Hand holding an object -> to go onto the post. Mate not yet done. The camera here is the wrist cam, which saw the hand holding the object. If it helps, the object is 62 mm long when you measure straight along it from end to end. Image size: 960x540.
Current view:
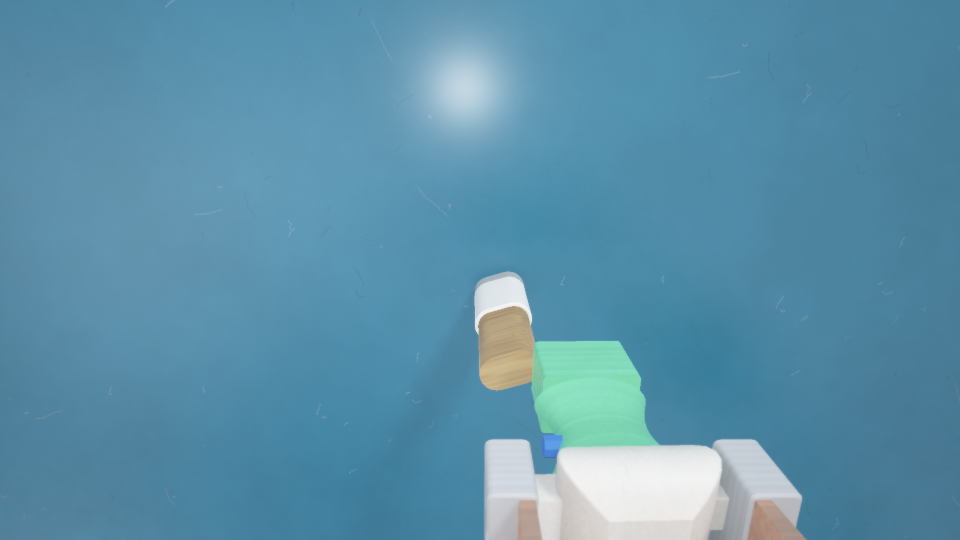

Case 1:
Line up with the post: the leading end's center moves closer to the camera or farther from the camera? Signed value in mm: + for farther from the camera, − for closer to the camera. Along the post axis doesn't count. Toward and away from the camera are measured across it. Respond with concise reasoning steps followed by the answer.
Leading end at [575, 366], post at [509, 370]
Gap along the axis ≈ 7.0 mm
Pushed straight on, it lands at [570, 355]
Its miss has a component of 0.9 px closer to the camera
Scale that way ≈ 3.1 px/mm
Offset = 0.9 / 3.1 = 0.3 mm
Answer: 0.3

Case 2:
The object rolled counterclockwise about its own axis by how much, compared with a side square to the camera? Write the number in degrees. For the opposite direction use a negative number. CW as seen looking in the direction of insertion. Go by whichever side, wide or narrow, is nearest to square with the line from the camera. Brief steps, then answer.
Across its leading end, its midline runs from [532, 367] to [617, 366]
Square to the camera, that would run from [534, 381] to [615, 351]
So it's rolled about 22° clockwise
Answer: -22

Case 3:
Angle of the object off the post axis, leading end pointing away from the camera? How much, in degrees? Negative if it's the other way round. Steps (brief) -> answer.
Leading end at [575, 366]
50 mm back along its center line: [627, 498]
If it were straight, that would be at [621, 489]
The difference has a component of 10.3 px farther from the camera
At about 4.28 px/mm, that's 10.3 / 4.28 = 2.4 mm
Its rear end leans asin(2.4 / 50) = 3° that way, so its leading end points closer to the camera
Answer: -3

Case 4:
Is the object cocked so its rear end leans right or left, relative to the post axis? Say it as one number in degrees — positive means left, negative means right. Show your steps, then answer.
Leading end at [575, 366]
50 mm back along its center line: [627, 498]
If it were straight, that would be at [621, 489]
The difference has a component of 4.1 px right
At about 5.29 px/mm, that's 4.1 / 5.29 = 0.8 mm
Its rear end leans asin(0.8 / 50) = 1° that way, so its leading end points left
Answer: -1

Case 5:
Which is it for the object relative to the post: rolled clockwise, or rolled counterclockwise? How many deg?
Clockwise, 17°
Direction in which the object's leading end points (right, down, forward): [-0.03, -0.35, 0.94]
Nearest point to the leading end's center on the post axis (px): [511, 382]
